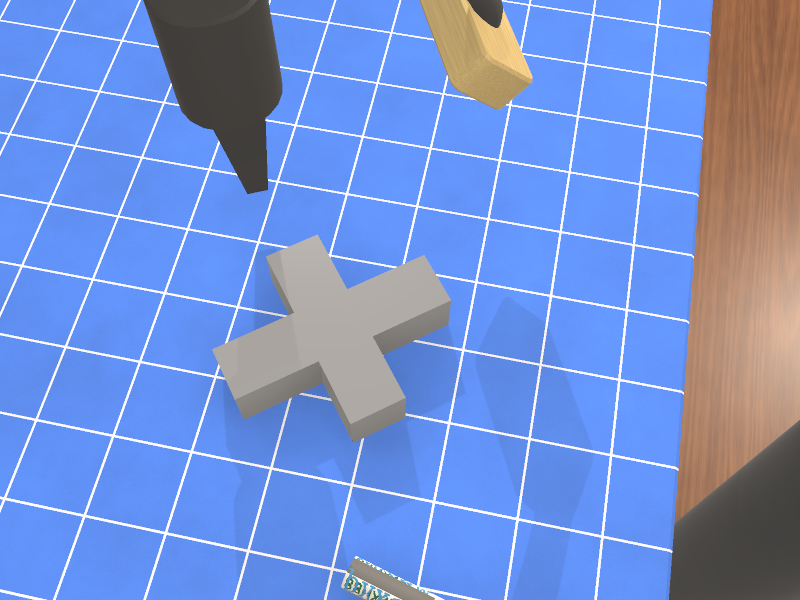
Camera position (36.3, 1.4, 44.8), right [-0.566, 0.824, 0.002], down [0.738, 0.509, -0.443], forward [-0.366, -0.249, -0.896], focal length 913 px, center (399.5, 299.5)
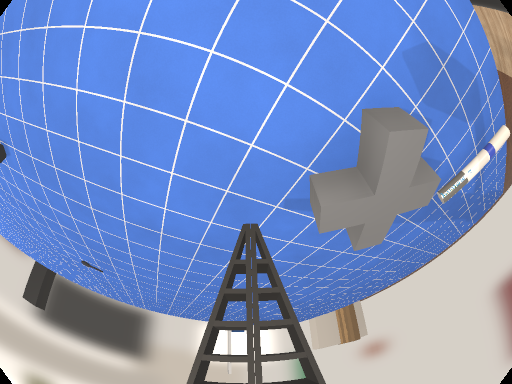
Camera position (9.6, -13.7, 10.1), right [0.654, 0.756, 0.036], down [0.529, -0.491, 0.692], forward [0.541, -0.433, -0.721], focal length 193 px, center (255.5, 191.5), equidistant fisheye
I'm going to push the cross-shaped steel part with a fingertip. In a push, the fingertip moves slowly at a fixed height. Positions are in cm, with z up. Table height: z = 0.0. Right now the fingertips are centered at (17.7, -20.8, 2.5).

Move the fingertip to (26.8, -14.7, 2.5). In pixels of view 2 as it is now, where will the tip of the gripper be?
(368, 238)

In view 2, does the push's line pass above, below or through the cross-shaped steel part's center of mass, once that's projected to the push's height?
Below it

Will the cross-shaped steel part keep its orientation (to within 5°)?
No.

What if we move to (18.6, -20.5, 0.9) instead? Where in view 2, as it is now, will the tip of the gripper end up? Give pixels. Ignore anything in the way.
(260, 214)
